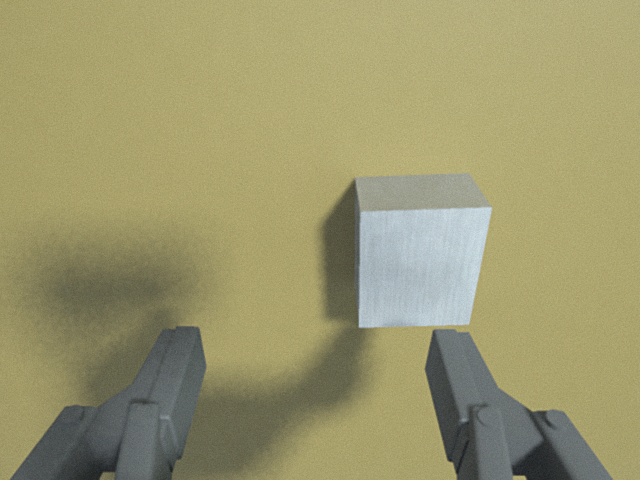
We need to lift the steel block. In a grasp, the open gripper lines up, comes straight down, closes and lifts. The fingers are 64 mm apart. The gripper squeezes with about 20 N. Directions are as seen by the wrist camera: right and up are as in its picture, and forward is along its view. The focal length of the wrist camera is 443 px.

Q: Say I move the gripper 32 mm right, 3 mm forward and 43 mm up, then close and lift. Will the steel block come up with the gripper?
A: Yes.

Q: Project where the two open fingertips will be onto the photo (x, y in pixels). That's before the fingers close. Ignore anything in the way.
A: (317, 197) and (536, 200)
